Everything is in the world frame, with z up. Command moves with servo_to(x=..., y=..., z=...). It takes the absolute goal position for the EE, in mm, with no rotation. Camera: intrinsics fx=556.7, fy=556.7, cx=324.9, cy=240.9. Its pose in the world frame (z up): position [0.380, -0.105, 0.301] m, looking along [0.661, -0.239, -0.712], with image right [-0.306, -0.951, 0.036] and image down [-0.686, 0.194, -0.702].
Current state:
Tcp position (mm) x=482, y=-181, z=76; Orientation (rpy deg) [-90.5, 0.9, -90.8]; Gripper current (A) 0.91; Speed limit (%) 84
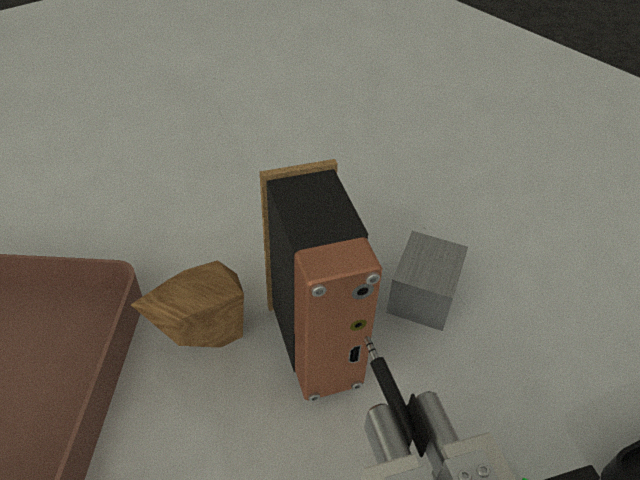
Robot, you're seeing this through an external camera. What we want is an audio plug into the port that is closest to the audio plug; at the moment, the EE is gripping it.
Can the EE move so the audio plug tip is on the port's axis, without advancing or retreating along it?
servo_to(x=482, y=-181, z=72)
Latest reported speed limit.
84%
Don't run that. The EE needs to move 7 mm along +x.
servo_to(x=489, y=-181, z=76)
